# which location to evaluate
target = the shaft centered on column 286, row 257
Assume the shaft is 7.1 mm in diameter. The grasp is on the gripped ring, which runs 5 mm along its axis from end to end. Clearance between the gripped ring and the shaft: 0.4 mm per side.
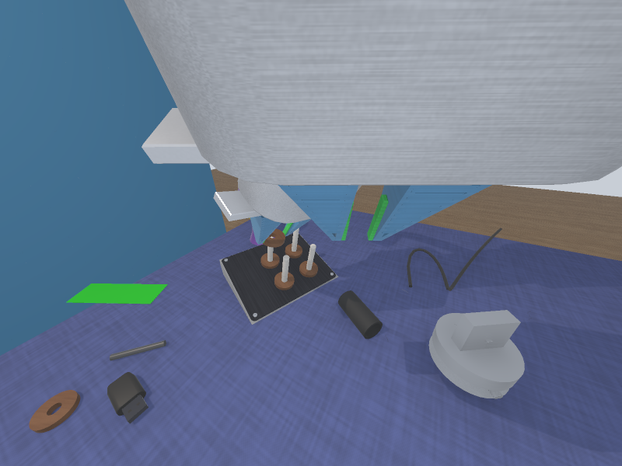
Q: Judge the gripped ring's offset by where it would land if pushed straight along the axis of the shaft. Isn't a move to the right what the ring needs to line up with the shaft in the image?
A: Yes
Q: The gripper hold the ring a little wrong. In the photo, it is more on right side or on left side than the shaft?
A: Left side
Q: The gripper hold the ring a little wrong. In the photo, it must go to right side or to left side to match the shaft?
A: Right side
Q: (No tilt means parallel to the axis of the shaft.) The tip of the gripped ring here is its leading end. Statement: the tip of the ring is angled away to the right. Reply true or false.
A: false
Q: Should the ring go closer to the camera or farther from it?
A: Farther
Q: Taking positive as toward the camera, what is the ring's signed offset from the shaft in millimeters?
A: +2.4 mm
